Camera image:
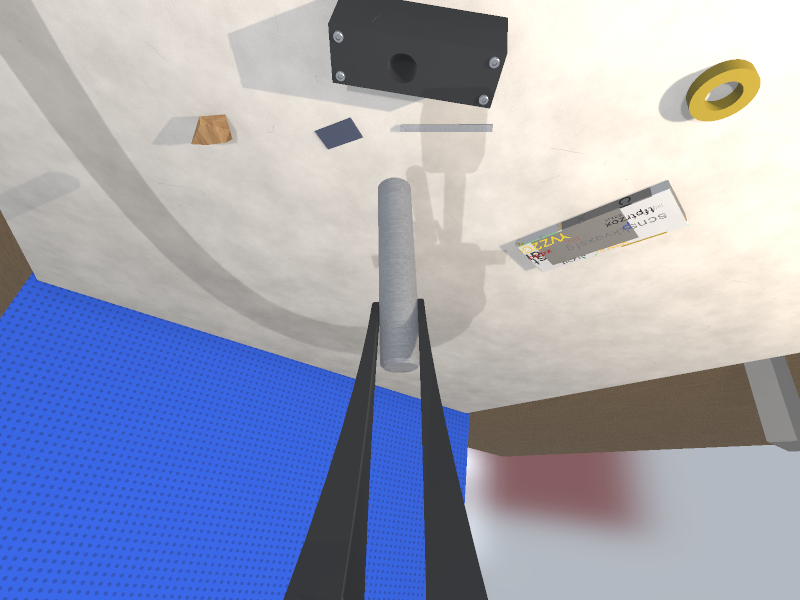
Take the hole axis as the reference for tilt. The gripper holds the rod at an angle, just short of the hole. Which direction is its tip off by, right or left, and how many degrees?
Left, 10 degrees
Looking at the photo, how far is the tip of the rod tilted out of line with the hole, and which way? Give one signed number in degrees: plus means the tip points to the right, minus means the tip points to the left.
-10°
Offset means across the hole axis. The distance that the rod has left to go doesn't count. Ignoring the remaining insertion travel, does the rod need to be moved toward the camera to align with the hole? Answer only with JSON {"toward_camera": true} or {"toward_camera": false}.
{"toward_camera": true}
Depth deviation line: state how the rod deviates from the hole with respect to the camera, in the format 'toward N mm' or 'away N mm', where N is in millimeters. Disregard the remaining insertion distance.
away 3.5 mm
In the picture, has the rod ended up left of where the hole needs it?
No
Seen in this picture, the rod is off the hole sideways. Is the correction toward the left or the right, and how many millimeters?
Toward the left, 9.0 mm
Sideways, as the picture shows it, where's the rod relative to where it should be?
Too far right
